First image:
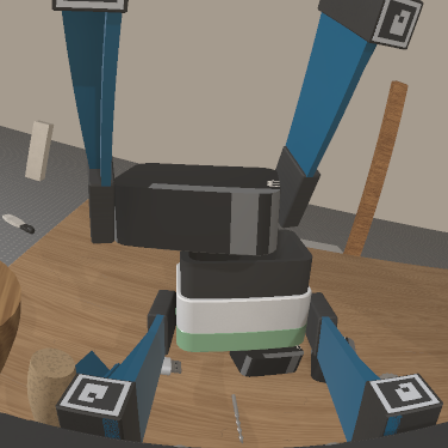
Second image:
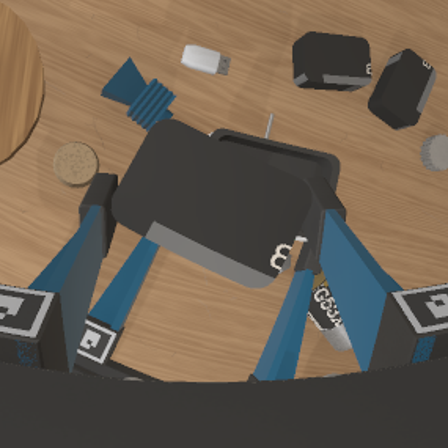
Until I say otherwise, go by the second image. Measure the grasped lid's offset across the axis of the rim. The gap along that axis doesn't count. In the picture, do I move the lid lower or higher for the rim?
Move it higher in the picture.
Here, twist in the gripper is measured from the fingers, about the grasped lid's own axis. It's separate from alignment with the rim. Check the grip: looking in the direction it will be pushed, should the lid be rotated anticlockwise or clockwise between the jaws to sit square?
It should be rotated anticlockwise between the jaws.
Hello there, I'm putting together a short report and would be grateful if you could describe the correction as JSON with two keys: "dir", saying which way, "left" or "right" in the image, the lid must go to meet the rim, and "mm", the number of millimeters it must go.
{"dir": "right", "mm": 24.4}
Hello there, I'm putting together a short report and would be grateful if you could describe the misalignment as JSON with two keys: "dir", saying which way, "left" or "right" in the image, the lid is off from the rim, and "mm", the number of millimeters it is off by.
{"dir": "left", "mm": 24.4}
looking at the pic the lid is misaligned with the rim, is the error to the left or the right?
to the left
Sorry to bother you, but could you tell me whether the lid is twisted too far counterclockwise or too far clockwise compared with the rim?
Clockwise
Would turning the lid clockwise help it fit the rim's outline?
No.
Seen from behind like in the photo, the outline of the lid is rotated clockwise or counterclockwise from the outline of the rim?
clockwise
